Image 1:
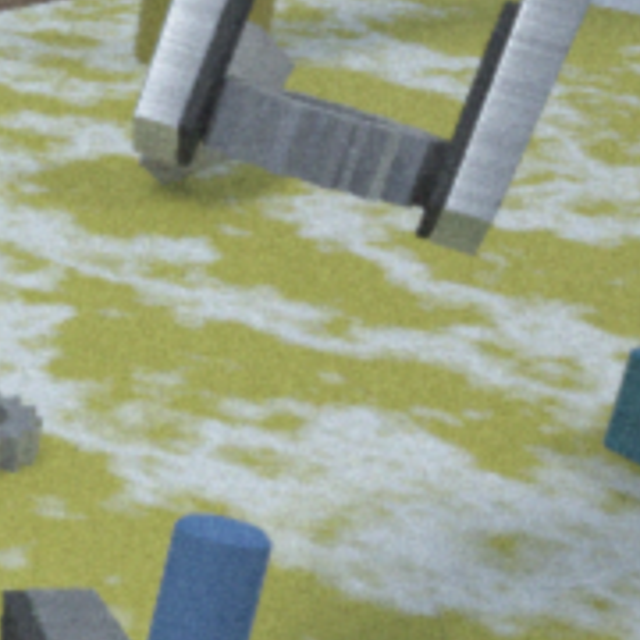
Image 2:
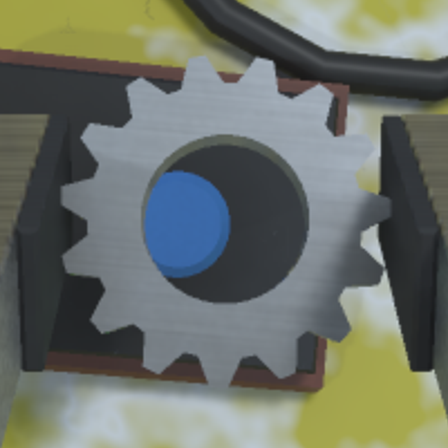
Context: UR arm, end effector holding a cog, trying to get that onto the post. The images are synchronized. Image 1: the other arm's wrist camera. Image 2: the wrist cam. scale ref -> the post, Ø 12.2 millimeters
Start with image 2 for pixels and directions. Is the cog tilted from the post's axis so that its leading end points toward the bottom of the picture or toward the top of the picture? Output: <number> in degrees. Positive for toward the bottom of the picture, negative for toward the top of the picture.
+4

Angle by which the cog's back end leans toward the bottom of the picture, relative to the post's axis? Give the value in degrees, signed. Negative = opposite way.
-4

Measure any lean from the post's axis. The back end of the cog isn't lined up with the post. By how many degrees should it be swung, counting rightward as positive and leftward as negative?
+7°

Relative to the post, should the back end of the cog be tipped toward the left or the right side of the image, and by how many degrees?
Toward the right side, 7 degrees
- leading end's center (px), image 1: (310, 172)
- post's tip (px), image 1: (225, 524)
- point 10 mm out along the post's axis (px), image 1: (244, 446)
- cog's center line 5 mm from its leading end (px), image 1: (326, 131)
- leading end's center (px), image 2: (224, 224)
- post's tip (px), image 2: (178, 224)
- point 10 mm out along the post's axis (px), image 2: (187, 226)
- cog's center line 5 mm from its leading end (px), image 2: (224, 220)
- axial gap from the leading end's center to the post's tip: 43.6 mm
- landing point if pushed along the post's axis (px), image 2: (178, 218)
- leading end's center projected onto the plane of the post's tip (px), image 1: (225, 525)
